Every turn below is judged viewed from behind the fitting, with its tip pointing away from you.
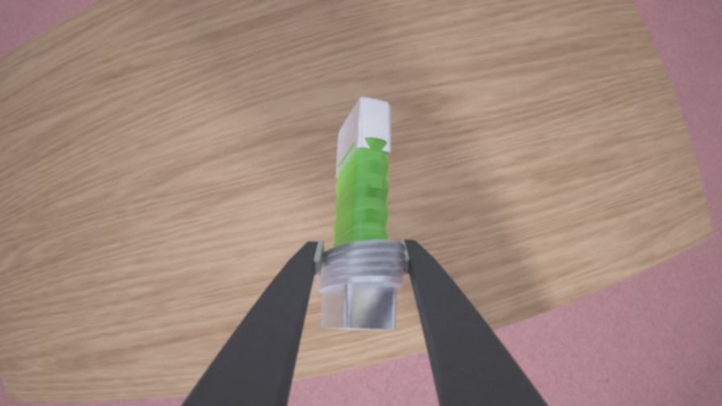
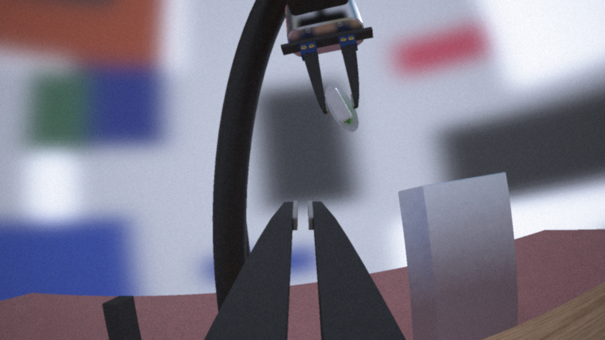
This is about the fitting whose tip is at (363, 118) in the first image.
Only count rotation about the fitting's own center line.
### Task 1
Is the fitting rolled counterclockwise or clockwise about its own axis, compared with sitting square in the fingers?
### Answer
Clockwise
